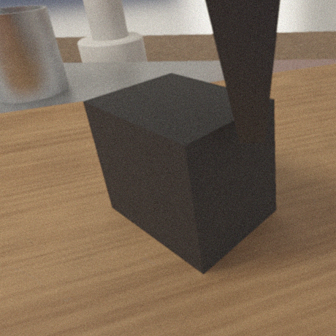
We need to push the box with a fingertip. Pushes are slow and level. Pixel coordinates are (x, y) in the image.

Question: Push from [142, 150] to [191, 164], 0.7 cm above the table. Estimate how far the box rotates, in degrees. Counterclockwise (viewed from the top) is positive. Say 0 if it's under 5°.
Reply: -20
